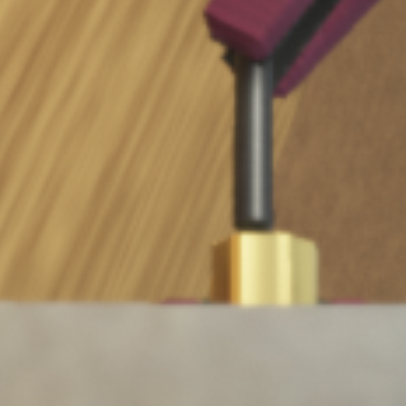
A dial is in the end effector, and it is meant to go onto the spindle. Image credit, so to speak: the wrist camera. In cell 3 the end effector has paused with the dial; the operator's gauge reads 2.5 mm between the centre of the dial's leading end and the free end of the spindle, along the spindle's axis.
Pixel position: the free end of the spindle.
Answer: (253, 235)
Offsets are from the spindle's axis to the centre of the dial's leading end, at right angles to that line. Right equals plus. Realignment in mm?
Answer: -1.6 mm
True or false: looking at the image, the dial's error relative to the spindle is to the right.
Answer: True
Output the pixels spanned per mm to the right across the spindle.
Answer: 6.4
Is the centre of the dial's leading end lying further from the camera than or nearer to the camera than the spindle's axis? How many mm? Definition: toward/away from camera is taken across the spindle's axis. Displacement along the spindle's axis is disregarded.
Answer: nearer, 1.7 mm
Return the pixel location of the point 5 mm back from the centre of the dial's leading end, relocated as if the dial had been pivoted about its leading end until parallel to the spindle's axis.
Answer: (263, 278)
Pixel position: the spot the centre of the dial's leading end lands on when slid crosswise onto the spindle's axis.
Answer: (253, 250)
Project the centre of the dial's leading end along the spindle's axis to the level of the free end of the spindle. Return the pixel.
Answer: (263, 231)
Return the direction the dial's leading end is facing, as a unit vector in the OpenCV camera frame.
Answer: [0.00, -0.95, 0.31]
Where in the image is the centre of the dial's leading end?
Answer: (263, 247)
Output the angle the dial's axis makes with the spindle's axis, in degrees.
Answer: 0 degrees
